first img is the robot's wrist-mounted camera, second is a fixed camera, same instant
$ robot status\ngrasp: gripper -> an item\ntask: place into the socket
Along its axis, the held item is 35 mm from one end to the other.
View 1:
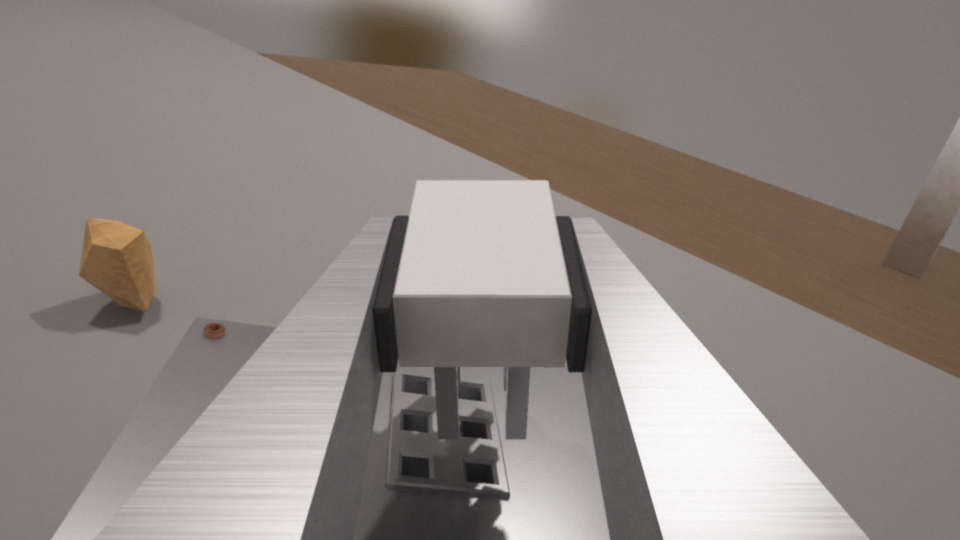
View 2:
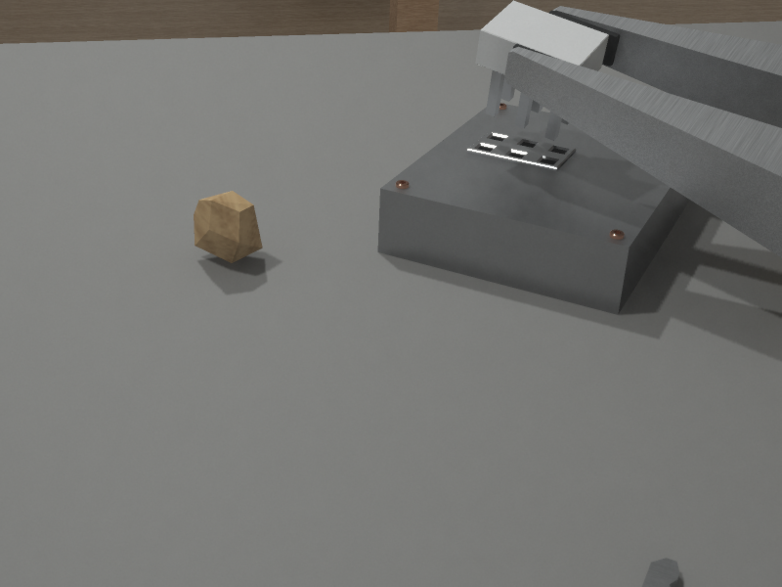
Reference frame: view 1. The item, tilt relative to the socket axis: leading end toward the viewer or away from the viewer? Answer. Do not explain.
away

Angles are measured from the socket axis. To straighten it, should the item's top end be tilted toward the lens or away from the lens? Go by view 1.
Away from the lens, 11 degrees.

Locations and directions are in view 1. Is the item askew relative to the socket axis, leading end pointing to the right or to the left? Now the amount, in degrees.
11 degrees right

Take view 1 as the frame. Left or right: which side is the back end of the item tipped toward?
Left

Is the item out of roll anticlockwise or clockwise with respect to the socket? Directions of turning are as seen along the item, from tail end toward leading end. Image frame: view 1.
clockwise

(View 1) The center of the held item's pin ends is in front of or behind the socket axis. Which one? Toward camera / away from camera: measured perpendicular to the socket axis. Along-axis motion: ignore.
behind

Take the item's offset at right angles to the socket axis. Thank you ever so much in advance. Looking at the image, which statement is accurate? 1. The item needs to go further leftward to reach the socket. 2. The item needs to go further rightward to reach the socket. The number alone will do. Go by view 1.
1
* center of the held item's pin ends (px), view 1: (482, 384)
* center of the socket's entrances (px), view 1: (446, 424)
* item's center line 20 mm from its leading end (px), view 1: (482, 302)
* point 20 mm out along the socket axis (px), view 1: (466, 340)
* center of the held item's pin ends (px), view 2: (528, 116)
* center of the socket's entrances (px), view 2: (521, 148)
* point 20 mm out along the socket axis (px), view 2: (527, 95)
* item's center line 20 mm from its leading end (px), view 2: (537, 69)
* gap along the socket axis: 0.010 m
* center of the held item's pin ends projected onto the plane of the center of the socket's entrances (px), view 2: (525, 143)
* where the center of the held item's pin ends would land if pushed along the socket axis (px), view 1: (471, 425)

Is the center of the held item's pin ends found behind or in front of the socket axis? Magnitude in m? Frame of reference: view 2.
0.005 m behind

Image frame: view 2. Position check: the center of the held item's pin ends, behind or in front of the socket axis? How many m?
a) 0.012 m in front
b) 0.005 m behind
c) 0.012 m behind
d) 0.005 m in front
b
